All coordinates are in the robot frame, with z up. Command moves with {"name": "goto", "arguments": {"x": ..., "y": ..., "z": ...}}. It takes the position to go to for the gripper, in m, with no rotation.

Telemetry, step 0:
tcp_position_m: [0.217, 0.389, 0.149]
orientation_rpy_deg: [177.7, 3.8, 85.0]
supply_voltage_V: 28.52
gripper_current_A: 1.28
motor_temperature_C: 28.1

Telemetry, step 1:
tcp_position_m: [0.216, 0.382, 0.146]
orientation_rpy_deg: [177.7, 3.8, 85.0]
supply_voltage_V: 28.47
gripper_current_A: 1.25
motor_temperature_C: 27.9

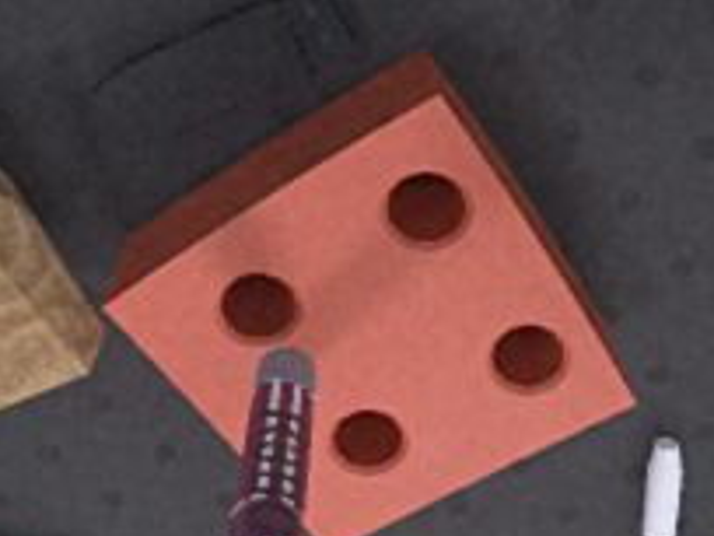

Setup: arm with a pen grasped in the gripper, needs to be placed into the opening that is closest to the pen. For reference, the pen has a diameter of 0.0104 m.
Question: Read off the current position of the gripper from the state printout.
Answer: [0.216, 0.382, 0.146]
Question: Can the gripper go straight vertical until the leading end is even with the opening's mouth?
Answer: {"name": "goto", "arguments": {"x": 0.216, "y": 0.382, "z": 0.137}}
